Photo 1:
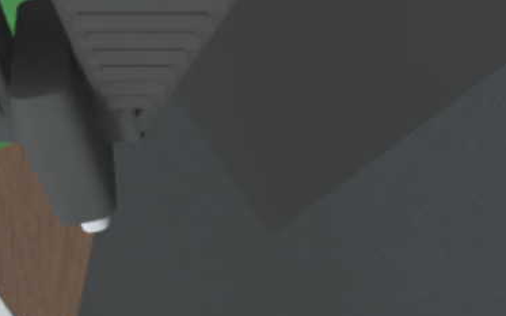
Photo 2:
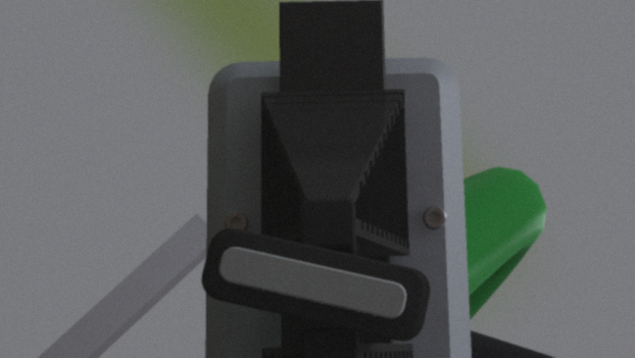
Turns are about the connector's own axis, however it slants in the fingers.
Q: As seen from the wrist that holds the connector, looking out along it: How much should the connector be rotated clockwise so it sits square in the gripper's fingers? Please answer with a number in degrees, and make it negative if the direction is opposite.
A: 14
